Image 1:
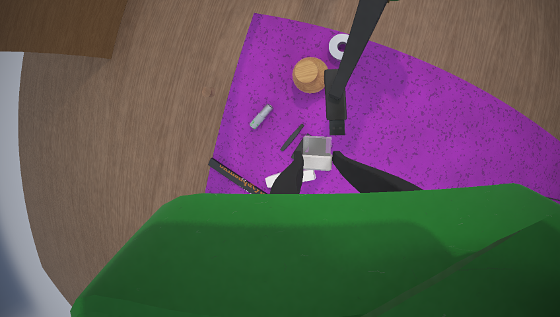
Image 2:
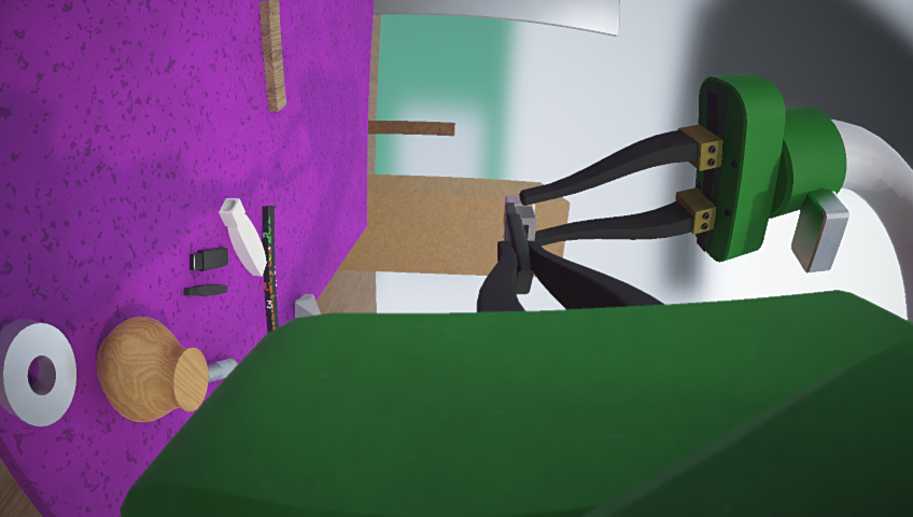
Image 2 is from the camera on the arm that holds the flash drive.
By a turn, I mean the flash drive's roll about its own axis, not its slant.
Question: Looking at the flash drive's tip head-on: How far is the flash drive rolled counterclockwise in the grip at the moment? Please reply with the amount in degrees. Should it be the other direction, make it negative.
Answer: +2.5
